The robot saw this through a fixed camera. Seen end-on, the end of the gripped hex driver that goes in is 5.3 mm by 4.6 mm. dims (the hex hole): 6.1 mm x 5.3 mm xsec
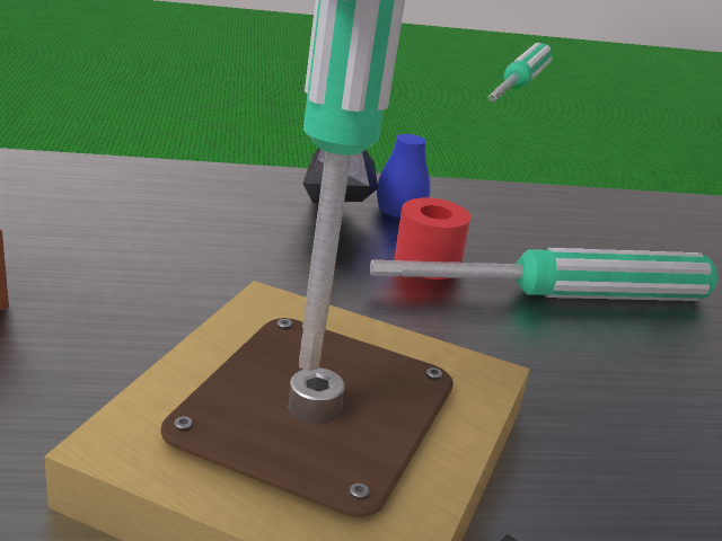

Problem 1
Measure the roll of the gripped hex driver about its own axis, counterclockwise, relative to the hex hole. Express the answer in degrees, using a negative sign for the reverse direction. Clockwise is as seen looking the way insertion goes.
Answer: -4

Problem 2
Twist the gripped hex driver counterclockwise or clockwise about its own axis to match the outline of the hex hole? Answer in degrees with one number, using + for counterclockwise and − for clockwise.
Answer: +4

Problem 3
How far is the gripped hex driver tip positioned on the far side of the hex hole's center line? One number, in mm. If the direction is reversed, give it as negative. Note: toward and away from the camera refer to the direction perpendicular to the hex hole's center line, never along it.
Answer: -0.9

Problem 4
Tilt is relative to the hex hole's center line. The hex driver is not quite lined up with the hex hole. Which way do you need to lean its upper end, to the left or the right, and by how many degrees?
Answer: To the left, 2°

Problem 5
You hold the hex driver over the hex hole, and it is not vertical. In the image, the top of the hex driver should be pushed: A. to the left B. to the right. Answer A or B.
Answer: A

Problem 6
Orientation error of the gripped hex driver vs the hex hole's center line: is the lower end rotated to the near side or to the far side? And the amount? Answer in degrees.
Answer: 4 degrees to the near side

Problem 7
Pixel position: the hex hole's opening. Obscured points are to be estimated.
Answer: (317, 382)

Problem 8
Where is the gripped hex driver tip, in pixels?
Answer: (308, 365)

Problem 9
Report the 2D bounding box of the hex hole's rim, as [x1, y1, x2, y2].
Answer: [306, 375, 329, 389]

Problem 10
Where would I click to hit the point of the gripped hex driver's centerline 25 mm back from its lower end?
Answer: (322, 267)

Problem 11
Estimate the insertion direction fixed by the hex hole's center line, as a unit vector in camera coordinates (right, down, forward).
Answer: [-0.11, 0.87, 0.48]

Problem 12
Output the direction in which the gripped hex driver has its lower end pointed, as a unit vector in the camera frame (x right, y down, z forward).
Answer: [-0.14, 0.90, 0.41]

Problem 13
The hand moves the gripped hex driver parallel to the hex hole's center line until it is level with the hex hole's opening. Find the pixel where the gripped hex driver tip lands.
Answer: (306, 383)

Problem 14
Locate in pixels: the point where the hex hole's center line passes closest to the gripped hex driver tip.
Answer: (319, 364)
